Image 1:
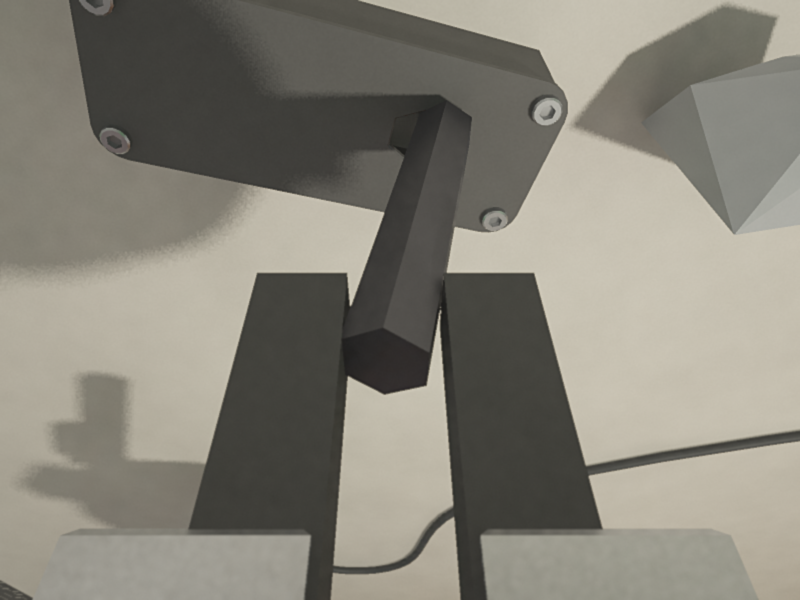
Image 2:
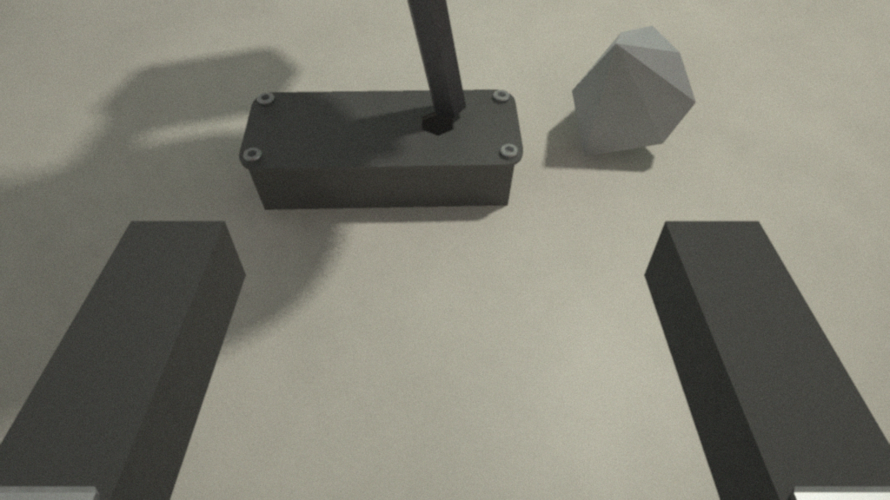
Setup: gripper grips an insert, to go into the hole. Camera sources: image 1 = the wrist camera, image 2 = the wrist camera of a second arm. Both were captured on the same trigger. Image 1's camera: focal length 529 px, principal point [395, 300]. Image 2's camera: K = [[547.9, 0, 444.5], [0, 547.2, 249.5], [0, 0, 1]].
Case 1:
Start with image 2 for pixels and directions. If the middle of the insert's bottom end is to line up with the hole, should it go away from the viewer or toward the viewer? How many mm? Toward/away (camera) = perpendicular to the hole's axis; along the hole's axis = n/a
toward, 5.4 mm
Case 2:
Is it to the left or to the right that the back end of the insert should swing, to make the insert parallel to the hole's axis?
right
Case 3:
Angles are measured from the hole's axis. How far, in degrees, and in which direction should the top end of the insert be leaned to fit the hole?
11° to the right
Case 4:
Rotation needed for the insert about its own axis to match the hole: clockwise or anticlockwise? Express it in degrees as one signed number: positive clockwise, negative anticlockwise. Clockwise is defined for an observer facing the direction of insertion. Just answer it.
14
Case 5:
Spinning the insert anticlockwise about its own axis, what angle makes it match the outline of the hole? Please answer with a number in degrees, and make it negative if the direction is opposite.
-14
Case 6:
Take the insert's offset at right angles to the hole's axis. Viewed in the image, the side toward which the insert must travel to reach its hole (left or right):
Left
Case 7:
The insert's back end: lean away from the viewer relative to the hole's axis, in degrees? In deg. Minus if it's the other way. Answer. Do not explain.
0
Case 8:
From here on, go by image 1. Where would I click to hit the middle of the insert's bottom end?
[444, 129]
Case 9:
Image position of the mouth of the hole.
[416, 138]
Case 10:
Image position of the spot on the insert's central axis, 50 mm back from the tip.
[406, 274]
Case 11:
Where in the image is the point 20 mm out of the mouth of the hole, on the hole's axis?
[419, 188]
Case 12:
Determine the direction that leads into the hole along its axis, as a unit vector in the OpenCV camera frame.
[0.00, -0.72, 0.70]
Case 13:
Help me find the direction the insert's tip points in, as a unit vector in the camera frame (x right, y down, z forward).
[0.18, -0.67, 0.72]
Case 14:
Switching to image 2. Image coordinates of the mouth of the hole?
[437, 123]
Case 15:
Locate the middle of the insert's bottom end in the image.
[449, 106]
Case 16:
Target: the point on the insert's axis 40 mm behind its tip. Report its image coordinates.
[428, 9]
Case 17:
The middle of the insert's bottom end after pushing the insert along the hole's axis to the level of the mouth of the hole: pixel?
[449, 113]
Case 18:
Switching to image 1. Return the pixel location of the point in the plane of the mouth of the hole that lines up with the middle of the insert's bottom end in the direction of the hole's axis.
[443, 122]
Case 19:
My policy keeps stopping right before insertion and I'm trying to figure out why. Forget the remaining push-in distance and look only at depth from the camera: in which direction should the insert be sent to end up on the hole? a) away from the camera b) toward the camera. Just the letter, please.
a
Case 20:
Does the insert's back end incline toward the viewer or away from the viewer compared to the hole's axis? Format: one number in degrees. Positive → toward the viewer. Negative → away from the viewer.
4
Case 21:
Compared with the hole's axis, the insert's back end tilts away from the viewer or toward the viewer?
toward
